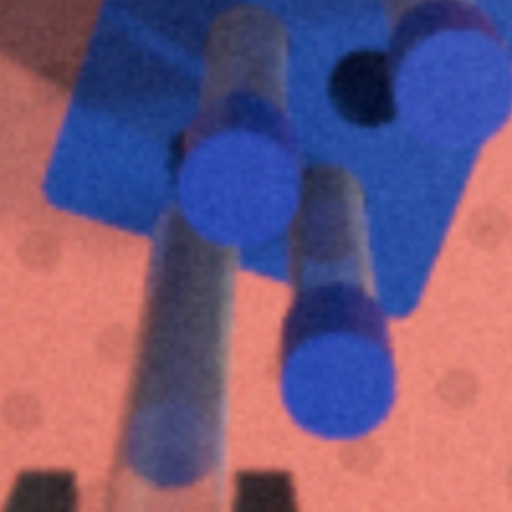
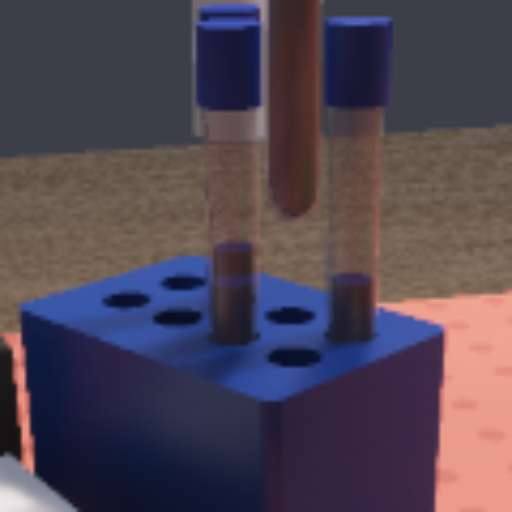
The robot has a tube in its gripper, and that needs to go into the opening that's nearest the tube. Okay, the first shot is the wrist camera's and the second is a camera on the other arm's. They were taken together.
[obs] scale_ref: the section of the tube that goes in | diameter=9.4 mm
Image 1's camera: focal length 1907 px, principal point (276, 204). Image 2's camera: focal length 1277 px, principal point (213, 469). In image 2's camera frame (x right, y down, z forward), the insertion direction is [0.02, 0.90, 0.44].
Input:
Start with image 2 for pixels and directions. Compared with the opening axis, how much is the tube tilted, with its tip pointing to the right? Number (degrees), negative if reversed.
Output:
0
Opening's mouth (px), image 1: (205, 162)
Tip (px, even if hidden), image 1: (197, 226)
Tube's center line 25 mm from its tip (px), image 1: (187, 309)
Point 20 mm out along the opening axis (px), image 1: (199, 215)
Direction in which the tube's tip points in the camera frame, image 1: [0.00, -0.31, 0.95]
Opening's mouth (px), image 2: (294, 356)
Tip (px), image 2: (293, 221)
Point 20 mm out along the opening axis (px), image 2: (294, 248)
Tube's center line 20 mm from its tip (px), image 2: (293, 101)
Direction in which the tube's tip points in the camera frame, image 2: [0.03, 0.90, 0.44]
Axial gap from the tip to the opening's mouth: 24.8 mm
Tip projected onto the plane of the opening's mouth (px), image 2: (292, 356)
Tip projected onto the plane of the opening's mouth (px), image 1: (205, 160)
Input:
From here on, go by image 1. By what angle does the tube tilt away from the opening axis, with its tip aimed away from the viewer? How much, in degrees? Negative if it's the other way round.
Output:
0
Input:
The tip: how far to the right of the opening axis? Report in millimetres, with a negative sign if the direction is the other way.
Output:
-0.1
